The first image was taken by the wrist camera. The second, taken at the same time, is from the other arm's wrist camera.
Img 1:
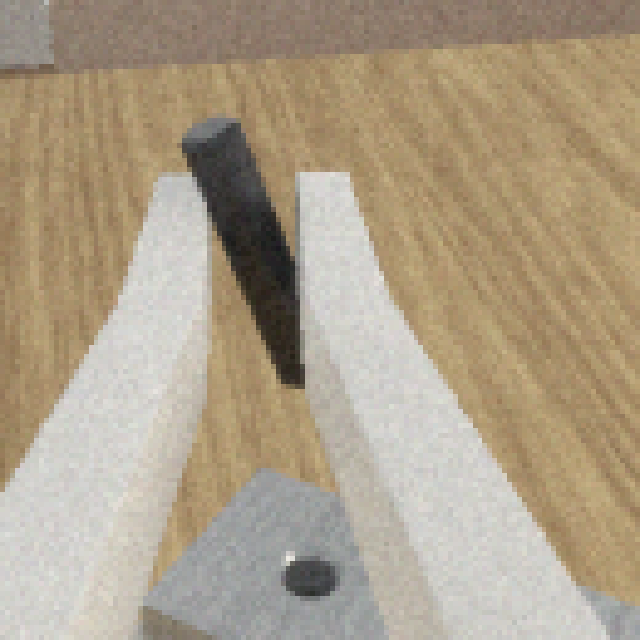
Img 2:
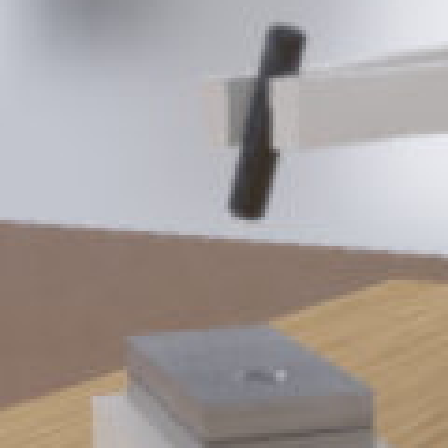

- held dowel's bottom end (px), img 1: (307, 373)
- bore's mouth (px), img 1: (310, 573)
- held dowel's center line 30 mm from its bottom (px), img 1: (215, 147)
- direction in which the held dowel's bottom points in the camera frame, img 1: [0.34, 0.82, 0.46]
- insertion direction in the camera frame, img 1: [0.02, 0.87, 0.49]
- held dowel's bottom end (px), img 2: (245, 215)
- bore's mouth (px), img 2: (260, 375)
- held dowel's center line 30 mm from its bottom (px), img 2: (285, 42)
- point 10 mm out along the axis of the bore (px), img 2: (258, 317)
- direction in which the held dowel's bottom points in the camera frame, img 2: [-0.19, 0.92, 0.33]
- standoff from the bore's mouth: 27.8 mm
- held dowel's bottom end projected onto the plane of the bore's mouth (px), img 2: (249, 379)
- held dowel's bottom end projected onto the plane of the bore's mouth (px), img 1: (307, 556)
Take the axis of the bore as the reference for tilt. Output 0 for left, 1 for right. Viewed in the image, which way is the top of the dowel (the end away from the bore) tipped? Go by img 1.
0
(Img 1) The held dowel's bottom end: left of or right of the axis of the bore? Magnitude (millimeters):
left, 0.4 mm
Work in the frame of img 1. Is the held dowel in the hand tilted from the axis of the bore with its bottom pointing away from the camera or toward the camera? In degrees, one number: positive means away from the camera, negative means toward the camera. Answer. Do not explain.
1
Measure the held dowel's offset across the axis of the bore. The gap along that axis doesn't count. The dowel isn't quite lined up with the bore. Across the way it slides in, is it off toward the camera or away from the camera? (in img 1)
away
